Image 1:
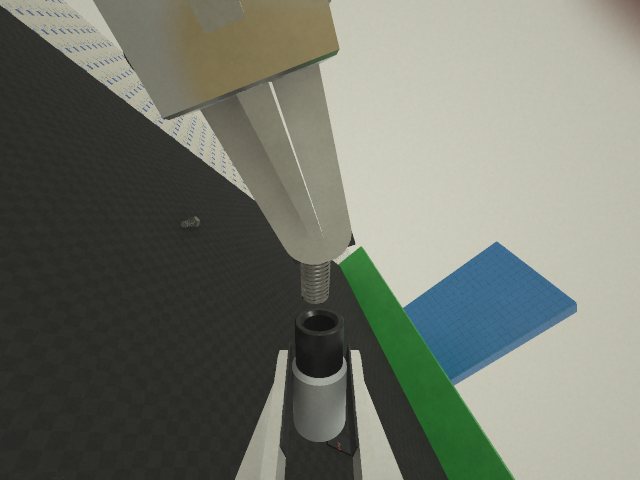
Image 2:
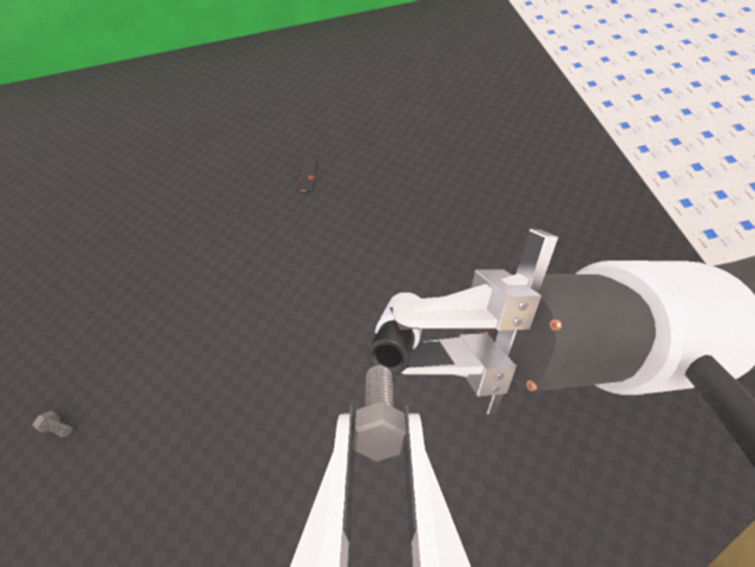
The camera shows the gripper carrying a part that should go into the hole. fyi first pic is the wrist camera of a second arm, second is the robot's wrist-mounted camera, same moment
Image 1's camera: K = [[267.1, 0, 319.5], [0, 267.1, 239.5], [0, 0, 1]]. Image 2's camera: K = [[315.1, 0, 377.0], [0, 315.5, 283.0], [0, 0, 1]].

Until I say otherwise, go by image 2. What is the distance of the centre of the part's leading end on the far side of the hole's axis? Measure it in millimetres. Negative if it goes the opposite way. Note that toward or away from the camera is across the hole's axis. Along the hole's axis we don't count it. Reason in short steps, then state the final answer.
Image 2: tip at [379, 375], hole at [387, 358]
Image 1: tip at [315, 295], hole at [319, 320]
Let g be the gap along the axis, d the offset away from image 2's camera, and s the offset to the right in image 2
s ≈ -0.6 mm
In image 2 it looks 7.2 mm out along the axis: 0.63 g + 0.78 d = 7.2
In image 1 it looks -1.5 mm across the axis (right is positive): -0.98 d - 0.21 s = -1.5
Solving: g = 9.4 mm, d = 1.7 mm
Answer: 1.7
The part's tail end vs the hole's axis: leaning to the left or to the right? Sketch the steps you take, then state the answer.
Tip at [379, 375]
30 mm back along its center line: [379, 440]
If it were straight, that would be at [353, 437]
The difference has a component of 25.7 px to the right
At about 3.3 px/mm, that's 25.7 / 3.3 = 7.8 mm
Its tail end leans asin(7.8 / 30) = 15° that way, so its tip points to the left
Answer: Right
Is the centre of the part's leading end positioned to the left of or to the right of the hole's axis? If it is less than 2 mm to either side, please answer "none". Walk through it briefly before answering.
Tip at [379, 375], hole at [387, 358]
Gap along the axis ≈ 9.4 mm
Pushed straight in, it lands at [384, 360]
Its miss has a component of 1.3 px to the left
Scale that way ≈ 2.41 px/mm
Offset = 1.3 / 2.41 = 0.5 mm
Answer: none
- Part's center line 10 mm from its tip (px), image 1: [315, 272]
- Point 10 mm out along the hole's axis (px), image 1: [319, 294]
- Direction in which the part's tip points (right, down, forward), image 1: [-0.02, 0.86, 0.51]
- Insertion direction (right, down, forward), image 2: [0.27, -0.38, 0.88]
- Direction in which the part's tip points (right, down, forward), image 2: [0.00, -0.40, 0.92]
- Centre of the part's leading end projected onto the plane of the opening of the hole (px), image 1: [315, 318]
